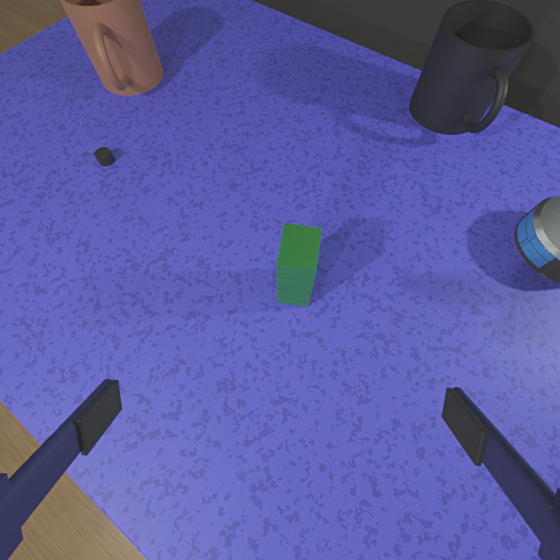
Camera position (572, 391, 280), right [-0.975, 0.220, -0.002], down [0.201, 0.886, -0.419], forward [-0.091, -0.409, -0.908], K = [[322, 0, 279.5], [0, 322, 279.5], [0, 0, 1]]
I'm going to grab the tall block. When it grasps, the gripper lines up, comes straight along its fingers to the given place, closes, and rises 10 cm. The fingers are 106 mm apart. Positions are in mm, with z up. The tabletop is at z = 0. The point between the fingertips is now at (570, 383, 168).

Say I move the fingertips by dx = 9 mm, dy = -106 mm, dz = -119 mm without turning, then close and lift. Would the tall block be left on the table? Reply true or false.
true

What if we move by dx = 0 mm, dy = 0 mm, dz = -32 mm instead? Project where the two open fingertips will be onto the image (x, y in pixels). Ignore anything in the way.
(155, 401) and (407, 407)

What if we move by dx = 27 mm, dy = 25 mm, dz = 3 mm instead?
(21, 505) and (397, 515)
